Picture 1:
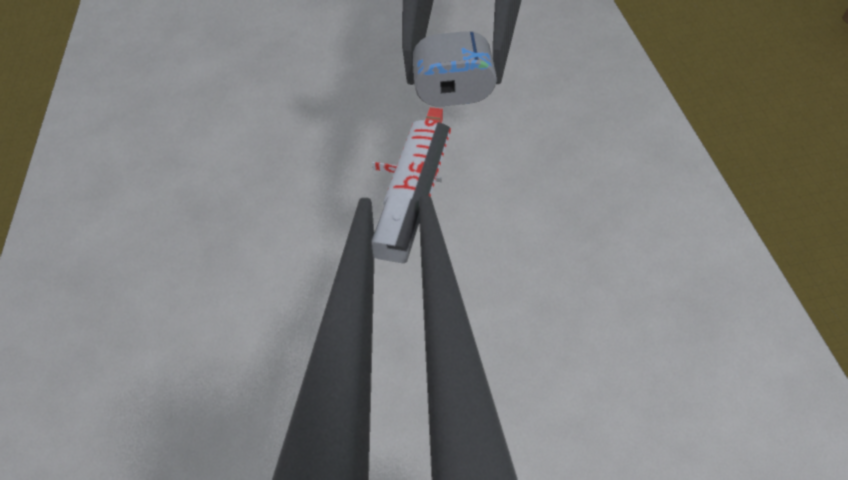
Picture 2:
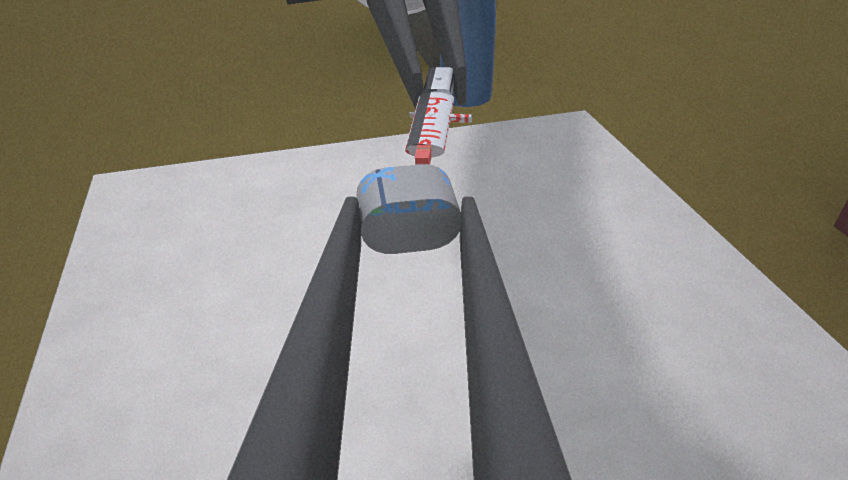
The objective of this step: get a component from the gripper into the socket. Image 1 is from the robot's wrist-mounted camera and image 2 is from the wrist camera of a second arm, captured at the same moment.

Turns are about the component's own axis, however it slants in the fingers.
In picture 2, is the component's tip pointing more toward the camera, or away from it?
toward
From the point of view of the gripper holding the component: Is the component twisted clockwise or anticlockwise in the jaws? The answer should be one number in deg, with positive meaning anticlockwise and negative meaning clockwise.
1.6
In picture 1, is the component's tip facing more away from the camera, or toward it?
away
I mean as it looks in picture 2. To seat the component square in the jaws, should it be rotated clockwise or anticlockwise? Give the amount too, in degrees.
anticlockwise, 1.6°
